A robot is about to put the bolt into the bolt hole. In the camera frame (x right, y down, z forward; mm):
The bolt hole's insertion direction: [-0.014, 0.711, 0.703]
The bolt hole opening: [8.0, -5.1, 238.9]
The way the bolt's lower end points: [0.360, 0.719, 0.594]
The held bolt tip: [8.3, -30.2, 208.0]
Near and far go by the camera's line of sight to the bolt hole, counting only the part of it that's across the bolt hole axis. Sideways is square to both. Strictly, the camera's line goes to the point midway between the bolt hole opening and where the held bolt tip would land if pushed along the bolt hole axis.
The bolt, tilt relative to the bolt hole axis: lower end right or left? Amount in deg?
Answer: right, 22 degrees
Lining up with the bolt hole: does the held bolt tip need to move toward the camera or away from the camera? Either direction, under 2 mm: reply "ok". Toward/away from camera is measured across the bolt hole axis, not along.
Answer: away
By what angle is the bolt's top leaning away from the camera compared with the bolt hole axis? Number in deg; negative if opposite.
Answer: 4
